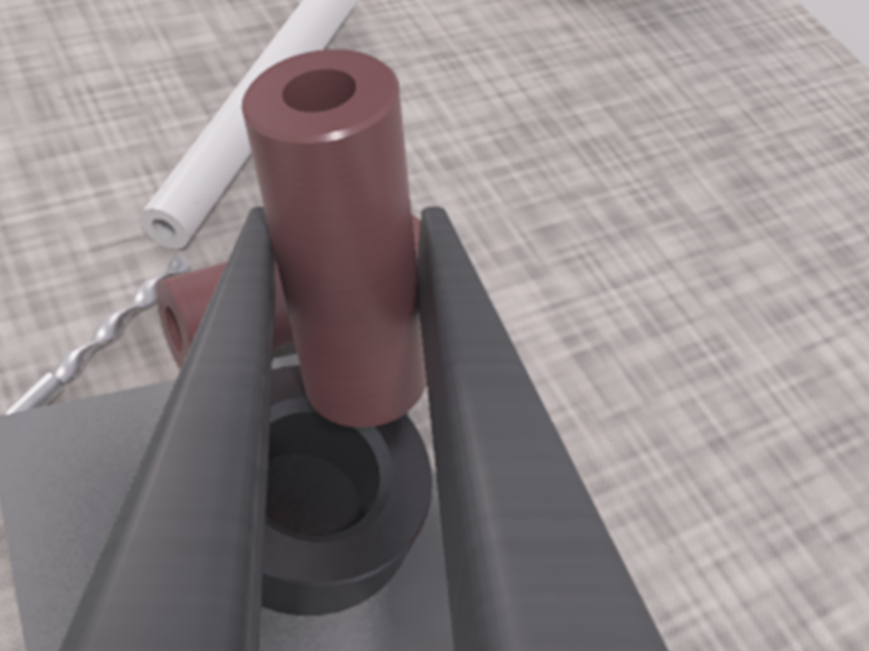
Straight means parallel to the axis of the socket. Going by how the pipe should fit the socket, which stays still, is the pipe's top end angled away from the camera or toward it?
The top end is angled 4 degrees away from the camera.
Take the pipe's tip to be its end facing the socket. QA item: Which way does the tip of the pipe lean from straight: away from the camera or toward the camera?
The tip leans 4° toward the camera.
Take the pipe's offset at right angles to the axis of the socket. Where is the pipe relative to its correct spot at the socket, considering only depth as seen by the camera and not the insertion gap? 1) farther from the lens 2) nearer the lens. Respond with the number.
1
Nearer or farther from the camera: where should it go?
nearer
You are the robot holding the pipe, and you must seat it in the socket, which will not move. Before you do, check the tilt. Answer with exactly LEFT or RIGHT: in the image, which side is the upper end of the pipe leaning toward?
LEFT
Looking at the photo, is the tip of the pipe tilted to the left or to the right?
To the right.
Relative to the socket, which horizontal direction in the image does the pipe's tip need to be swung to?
Left
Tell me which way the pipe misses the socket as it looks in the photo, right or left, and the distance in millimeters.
Right, 3.0 millimeters
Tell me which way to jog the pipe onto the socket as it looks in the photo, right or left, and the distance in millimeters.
Left, 3.0 millimeters
